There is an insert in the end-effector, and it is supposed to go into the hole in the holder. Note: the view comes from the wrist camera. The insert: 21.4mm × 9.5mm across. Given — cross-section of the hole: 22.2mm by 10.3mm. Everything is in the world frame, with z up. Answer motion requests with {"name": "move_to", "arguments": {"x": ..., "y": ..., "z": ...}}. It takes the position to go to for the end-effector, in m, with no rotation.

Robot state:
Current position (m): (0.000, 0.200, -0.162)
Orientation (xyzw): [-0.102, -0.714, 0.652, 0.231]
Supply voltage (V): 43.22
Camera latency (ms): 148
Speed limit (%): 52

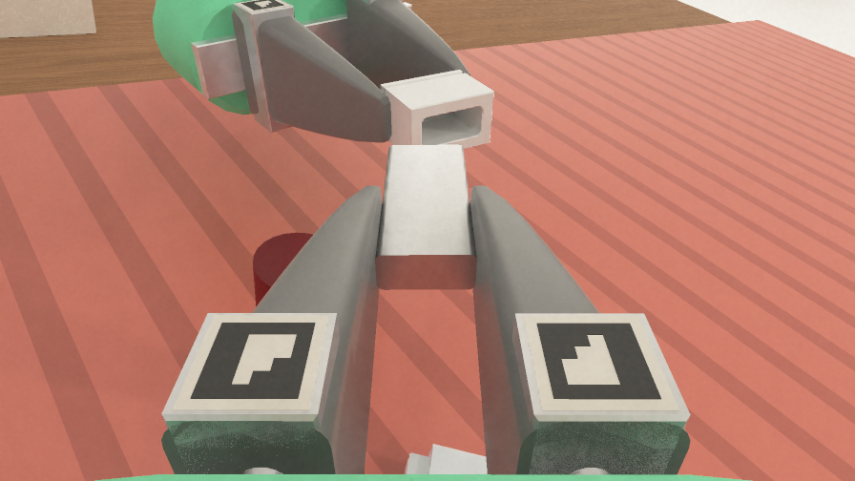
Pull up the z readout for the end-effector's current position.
-0.162 m
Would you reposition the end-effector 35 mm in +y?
{"name": "move_to", "arguments": {"x": 0.000, "y": 0.235, "z": -0.162}}
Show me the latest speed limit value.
52%
